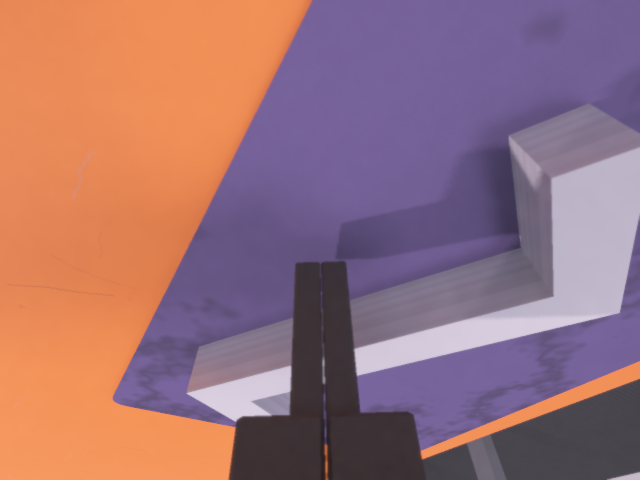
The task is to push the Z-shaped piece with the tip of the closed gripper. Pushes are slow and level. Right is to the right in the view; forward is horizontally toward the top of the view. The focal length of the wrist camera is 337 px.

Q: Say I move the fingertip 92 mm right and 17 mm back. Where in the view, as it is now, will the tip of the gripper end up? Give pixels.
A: (567, 304)

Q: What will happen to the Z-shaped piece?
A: It slides, and turns clockwise by about 15° (seen from above).

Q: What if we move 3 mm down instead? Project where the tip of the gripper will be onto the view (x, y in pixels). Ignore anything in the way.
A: (320, 271)

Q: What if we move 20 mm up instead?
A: (322, 329)
